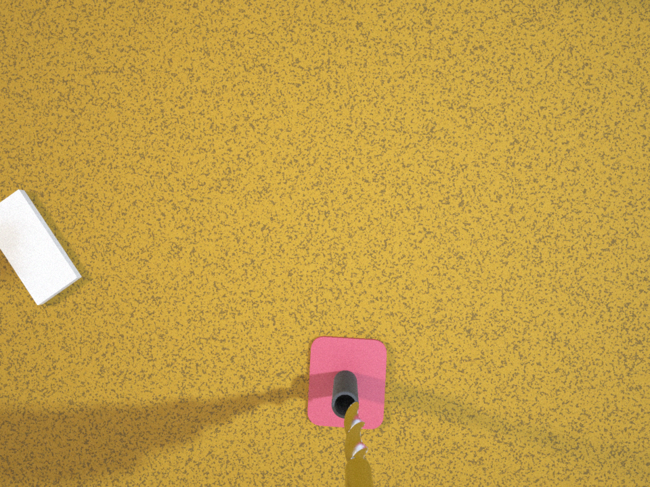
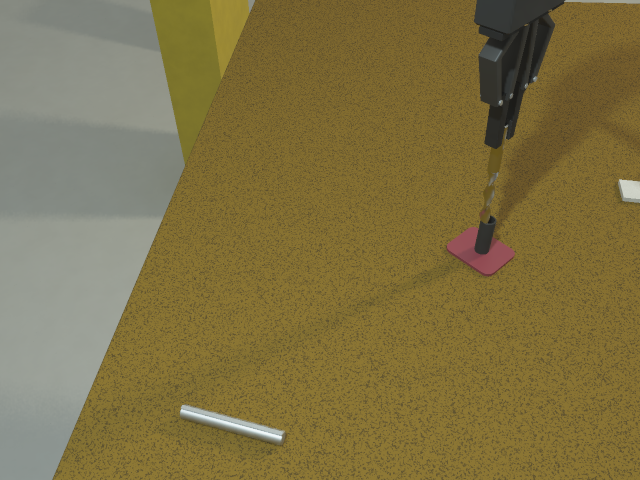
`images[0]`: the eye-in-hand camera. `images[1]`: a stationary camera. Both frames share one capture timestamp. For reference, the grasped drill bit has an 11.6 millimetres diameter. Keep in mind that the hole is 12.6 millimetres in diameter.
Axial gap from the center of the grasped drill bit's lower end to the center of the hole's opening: 0.2 mm
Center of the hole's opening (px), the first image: (345, 405)
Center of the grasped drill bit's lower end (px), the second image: (483, 220)
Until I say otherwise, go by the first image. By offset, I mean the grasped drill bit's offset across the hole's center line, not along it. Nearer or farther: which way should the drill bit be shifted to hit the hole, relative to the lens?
Nearer
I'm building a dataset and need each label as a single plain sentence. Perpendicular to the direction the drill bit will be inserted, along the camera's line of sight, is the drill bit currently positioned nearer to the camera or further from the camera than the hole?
It is positioned further from the camera.
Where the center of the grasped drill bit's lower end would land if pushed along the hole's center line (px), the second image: (483, 220)
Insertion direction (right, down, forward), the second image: [0.02, 0.72, 0.70]
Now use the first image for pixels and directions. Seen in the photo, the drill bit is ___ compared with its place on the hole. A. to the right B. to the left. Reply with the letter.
A
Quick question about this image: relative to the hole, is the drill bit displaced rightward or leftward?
It's displaced rightward.
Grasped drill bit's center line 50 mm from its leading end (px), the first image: (356, 452)
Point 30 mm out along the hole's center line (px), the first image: (344, 425)
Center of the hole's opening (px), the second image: (488, 219)
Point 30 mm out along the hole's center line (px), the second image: (493, 197)
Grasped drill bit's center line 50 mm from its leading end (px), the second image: (490, 182)
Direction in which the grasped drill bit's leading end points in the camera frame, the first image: [0.04, -0.02, 1.00]
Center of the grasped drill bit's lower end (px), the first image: (353, 410)
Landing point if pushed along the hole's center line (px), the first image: (353, 410)
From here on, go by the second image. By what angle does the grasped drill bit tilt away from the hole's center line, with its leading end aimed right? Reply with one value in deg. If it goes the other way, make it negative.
1
